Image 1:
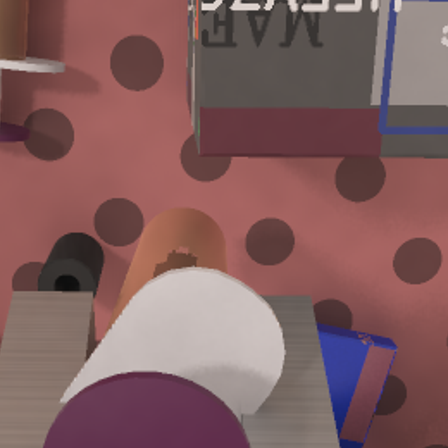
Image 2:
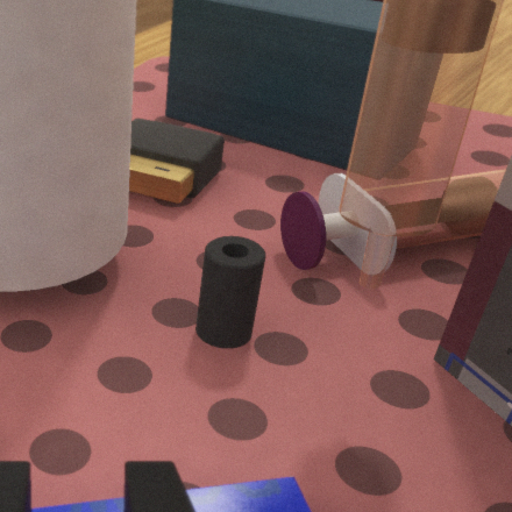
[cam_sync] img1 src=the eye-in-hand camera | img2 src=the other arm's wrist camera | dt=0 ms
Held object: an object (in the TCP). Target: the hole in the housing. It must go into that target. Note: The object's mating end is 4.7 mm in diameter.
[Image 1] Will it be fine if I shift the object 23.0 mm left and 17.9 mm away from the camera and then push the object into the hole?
No. Swing the object's tail end 3.6° right, pivoting on its leading end. Then make that move, and push it straight in.
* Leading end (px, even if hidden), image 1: (185, 232)
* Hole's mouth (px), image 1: (67, 287)
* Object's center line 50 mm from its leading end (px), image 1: (173, 309)
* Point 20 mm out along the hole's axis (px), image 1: (55, 319)
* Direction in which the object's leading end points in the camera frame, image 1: [0.05, -0.33, 0.94]
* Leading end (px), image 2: (369, 284)
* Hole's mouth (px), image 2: (235, 250)
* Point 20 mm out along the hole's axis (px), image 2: (248, 165)
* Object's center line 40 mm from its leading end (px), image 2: (424, 71)
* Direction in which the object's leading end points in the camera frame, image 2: [0.00, 0.83, 0.56]
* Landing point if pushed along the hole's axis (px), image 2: (364, 302)
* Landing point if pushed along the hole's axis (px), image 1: (185, 227)
